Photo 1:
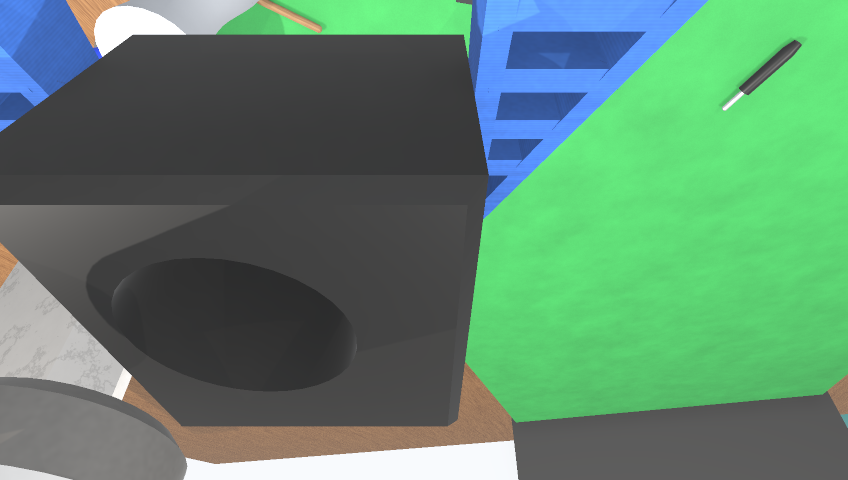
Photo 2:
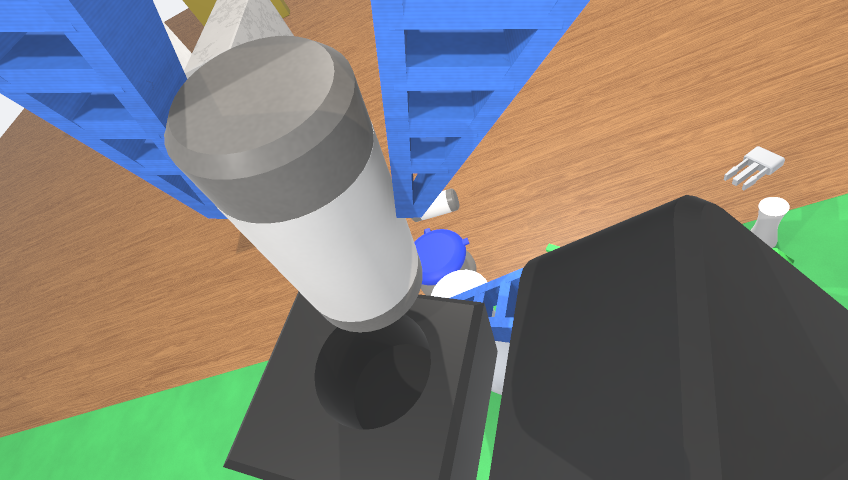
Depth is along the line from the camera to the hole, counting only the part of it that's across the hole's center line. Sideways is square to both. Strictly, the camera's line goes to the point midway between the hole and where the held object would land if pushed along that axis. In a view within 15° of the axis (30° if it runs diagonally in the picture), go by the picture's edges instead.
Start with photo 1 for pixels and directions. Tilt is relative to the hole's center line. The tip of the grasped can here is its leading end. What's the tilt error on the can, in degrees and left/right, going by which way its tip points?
2° right
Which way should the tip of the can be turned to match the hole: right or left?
Left
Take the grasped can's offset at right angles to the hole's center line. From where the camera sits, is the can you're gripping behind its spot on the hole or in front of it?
Behind
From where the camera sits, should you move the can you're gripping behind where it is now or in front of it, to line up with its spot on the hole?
In front
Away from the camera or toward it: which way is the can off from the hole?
away
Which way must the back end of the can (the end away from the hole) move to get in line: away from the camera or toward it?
Away from the camera
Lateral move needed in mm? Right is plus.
12.5 mm
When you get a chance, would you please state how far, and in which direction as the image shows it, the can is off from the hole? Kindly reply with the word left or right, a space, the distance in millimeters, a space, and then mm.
left 12.5 mm
